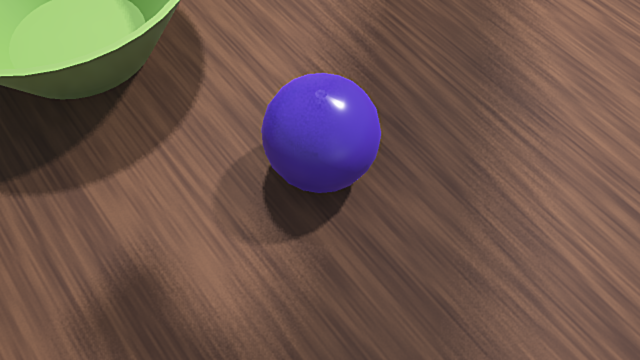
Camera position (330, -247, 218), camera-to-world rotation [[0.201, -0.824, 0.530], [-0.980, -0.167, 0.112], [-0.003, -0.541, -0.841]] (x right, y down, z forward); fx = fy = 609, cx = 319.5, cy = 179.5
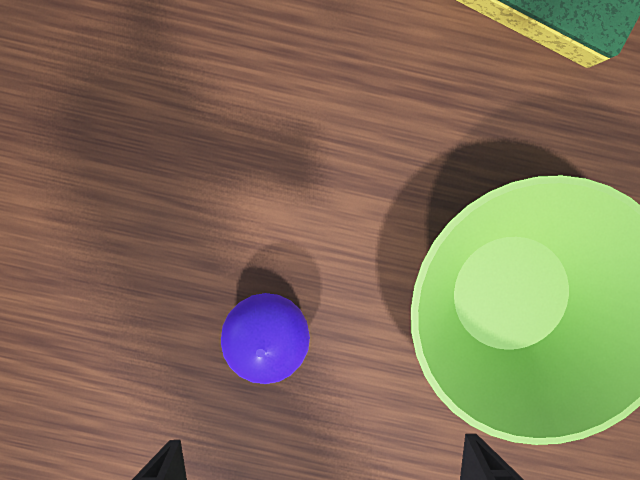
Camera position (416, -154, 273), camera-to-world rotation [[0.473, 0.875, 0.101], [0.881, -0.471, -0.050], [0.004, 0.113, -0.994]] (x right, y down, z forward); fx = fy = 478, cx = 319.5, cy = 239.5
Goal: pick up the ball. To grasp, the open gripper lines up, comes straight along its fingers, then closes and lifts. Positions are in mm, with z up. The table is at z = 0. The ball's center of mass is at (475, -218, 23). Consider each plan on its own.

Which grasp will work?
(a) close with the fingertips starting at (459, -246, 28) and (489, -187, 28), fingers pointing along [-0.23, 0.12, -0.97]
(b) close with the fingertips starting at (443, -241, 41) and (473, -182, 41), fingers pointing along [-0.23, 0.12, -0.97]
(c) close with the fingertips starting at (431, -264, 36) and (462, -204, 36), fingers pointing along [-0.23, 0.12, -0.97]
(a)

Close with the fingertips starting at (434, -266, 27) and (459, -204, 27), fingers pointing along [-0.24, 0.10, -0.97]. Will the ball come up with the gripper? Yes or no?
No

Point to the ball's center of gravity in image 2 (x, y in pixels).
(265, 337)
